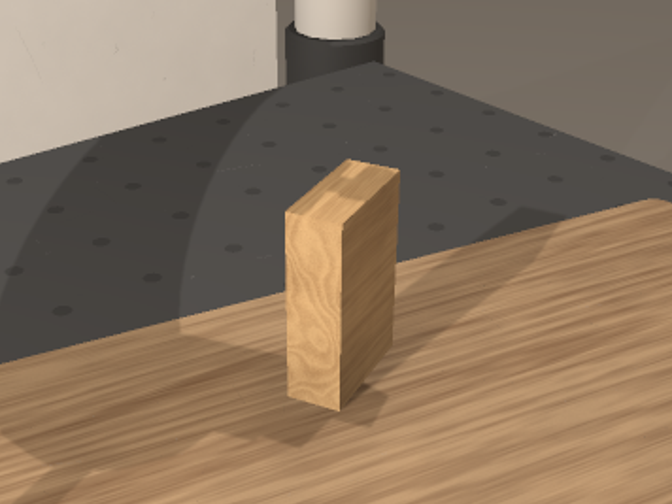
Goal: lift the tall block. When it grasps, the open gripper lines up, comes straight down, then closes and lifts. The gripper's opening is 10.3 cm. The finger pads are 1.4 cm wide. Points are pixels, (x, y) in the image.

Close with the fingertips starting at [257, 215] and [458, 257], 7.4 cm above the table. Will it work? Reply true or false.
true
